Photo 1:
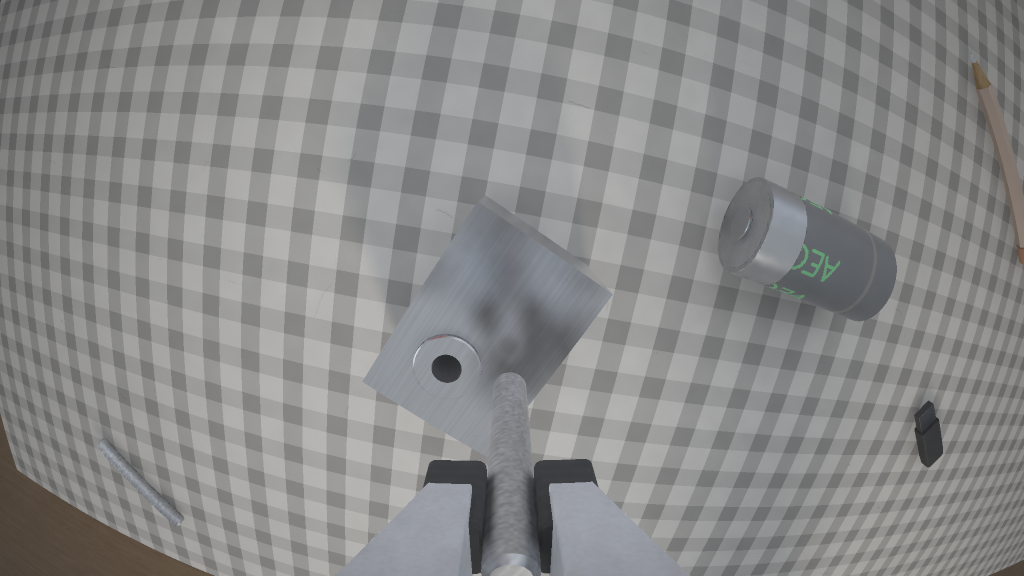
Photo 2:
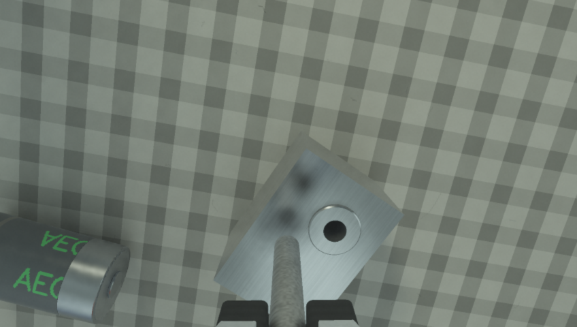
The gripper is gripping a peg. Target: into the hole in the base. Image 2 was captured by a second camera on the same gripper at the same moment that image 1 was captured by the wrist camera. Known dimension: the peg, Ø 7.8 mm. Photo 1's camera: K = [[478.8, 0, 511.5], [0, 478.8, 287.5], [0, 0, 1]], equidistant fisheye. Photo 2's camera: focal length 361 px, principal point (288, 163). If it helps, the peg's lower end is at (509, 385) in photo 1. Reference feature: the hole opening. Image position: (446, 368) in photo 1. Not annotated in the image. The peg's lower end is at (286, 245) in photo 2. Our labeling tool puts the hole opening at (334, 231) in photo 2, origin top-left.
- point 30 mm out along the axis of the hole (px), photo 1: (428, 425)
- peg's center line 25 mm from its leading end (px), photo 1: (510, 439)
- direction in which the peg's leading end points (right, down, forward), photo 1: [-0.01, -0.23, 0.97]
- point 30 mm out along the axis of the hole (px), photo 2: (350, 278)
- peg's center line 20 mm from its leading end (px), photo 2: (287, 279)
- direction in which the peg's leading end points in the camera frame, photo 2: [-0.01, -0.23, 0.97]
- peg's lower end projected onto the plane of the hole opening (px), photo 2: (286, 231)
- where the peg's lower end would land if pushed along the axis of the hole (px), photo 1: (509, 368)
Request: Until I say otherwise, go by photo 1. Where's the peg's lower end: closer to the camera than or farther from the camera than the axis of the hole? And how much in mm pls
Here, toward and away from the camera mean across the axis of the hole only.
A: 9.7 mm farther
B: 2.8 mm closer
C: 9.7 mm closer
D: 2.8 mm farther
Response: B
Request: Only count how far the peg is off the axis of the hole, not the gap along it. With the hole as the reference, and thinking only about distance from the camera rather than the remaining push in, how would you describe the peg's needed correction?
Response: Further from the camera
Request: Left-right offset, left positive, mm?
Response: -16.2 mm
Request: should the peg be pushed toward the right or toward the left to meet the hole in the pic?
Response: toward the left
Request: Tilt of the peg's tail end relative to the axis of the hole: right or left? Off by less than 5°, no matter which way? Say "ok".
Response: ok
